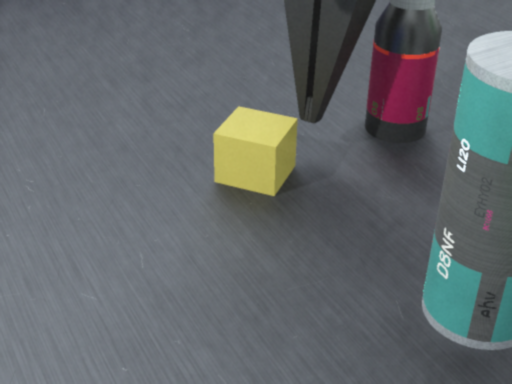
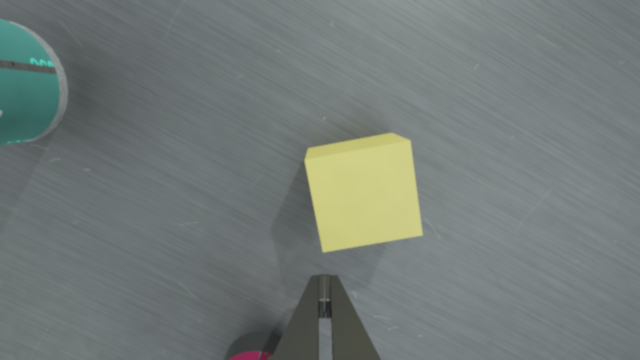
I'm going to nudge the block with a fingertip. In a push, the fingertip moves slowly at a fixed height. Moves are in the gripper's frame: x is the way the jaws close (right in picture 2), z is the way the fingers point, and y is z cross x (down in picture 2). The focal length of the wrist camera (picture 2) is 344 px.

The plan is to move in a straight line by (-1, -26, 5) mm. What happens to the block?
It slides, and turns clockwise by about 15° (seen from above).

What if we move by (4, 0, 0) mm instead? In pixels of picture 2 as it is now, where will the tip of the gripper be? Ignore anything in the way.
(332, 282)

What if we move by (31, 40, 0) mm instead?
(390, 349)
